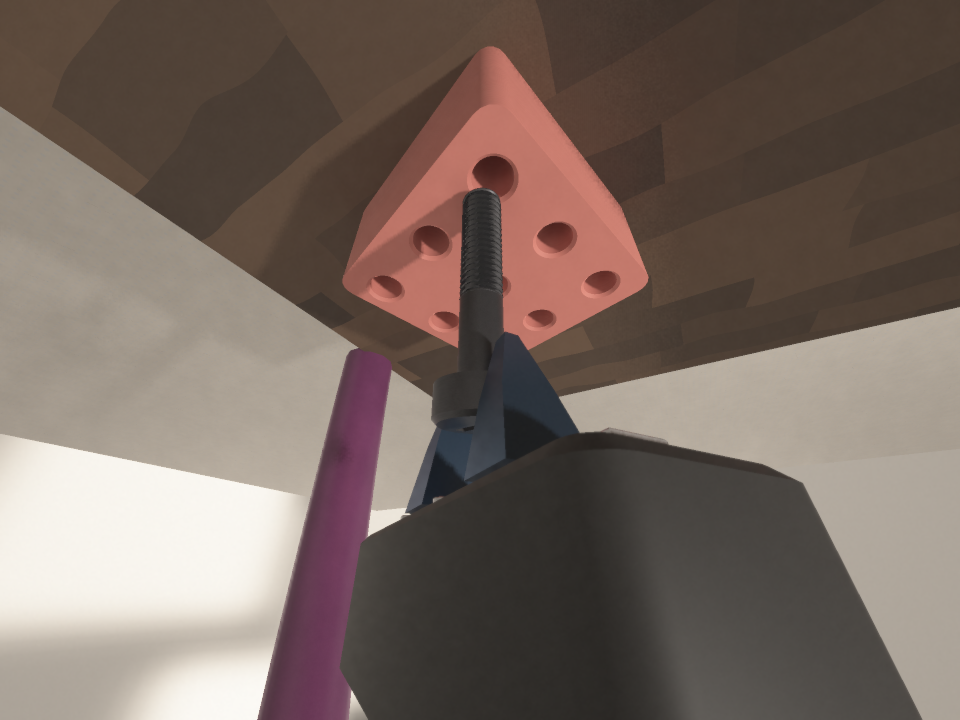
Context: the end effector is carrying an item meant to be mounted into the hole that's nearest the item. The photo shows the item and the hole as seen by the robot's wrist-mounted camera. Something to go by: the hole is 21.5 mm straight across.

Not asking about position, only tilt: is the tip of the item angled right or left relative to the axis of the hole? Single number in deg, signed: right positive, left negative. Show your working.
Tip at (481, 202)
50 mm back along its center line: (481, 284)
If it were straight, that would be at (482, 270)
The difference has a component of 1.4 px left
At about 2.25 px/mm, that's 1.4 / 2.25 = 0.6 mm
Its tail end leans asin(0.6 / 50) = 1° that way, so its tip points right
So: +1

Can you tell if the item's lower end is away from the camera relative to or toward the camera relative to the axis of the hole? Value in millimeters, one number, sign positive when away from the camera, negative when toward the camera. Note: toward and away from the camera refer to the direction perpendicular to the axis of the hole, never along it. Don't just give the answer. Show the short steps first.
Tip at (481, 202), hole at (492, 180)
Gap along the axis ≈ 2.8 mm
Pushed straight in, it lands at (481, 199)
Its miss has a component of 18.6 px away from the camera
Scale that way ≈ 1.91 px/mm
Offset = 18.6 / 1.91 = 9.7 mm
So: +9.7

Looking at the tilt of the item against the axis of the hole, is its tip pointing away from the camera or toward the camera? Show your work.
Tip at (481, 202)
50 mm back along its center line: (481, 284)
If it were straight, that would be at (482, 270)
The difference has a component of 15.2 px away from the camera
At about 1.69 px/mm, that's 15.2 / 1.69 = 9.0 mm
Its tail end leans asin(9.0 / 50) = 10° that way, so its tip points toward the camera
So: Toward

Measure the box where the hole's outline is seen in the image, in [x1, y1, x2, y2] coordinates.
[471, 158, 514, 201]

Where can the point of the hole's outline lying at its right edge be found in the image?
(514, 179)

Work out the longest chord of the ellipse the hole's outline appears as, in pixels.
44 px

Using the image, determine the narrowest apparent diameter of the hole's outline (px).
42 px

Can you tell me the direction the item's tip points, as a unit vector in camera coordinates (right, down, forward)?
[0.01, -0.92, 0.38]

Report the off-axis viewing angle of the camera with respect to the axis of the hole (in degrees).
29°

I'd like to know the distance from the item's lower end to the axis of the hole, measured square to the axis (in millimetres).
11.3 mm
